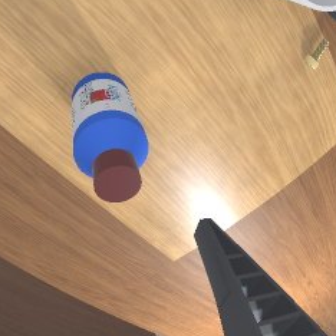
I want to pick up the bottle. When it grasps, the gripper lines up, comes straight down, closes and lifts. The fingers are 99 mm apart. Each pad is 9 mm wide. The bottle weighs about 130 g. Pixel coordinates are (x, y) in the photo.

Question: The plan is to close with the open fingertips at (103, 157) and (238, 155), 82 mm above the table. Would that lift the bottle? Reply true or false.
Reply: false
